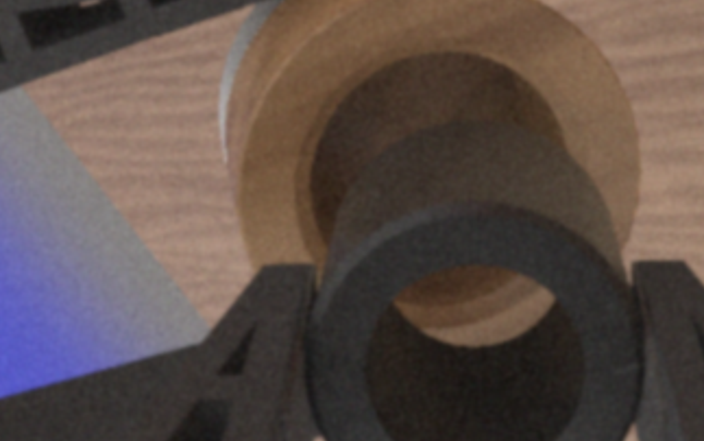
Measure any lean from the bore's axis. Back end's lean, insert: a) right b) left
b
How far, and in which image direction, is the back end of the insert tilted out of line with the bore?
12° to the left
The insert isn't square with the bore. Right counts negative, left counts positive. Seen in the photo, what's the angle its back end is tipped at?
12°
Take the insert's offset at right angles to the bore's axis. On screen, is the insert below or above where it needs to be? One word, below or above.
below
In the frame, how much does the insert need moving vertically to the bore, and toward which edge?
4 mm, toward the top edge
